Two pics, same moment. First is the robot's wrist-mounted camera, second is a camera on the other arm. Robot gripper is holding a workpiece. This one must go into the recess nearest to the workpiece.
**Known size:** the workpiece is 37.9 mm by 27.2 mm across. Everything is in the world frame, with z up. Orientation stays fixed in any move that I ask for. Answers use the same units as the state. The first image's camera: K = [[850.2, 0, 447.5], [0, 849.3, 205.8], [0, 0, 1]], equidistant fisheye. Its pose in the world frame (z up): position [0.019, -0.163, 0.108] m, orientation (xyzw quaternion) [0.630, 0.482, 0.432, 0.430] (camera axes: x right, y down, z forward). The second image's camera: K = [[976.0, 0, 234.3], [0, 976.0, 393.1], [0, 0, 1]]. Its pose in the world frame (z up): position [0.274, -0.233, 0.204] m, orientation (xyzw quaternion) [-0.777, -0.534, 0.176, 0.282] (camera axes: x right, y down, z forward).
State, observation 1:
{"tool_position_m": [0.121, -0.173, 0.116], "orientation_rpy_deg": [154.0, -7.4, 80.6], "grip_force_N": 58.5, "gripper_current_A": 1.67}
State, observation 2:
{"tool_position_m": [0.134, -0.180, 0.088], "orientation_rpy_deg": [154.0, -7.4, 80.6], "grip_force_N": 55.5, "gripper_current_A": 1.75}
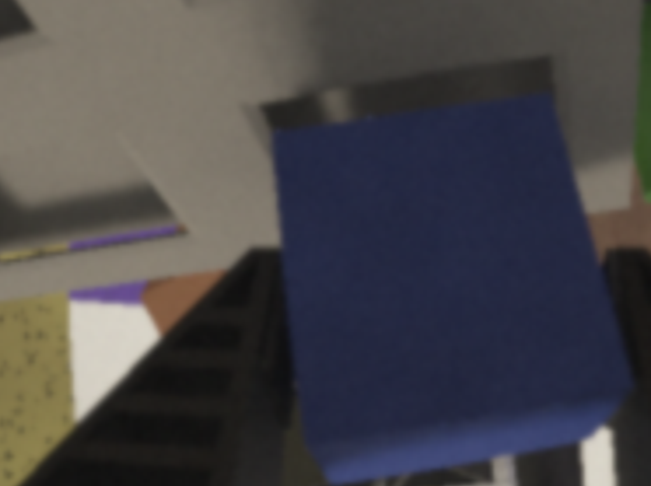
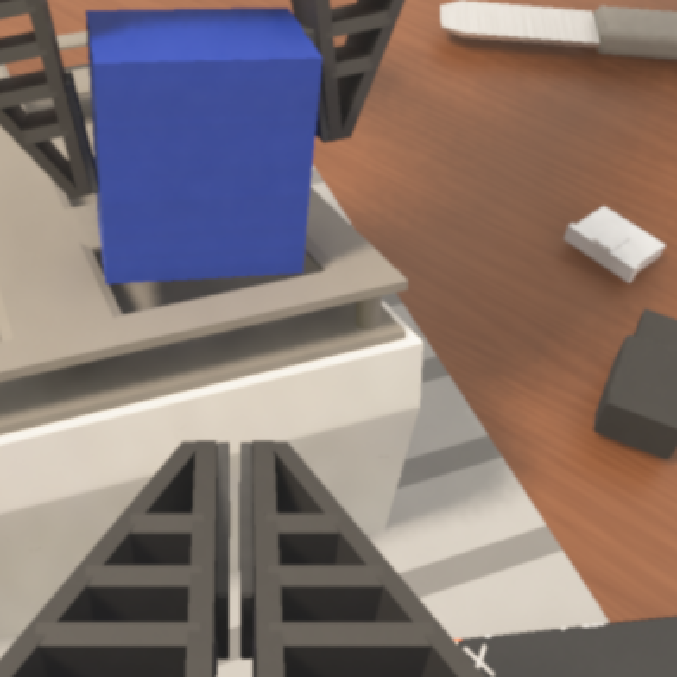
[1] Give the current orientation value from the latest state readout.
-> [154.0, -7.4, 80.6]
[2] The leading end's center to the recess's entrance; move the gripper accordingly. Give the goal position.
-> [0.135, -0.179, 0.085]
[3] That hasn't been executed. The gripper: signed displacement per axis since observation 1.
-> [0.013, -0.007, -0.028]
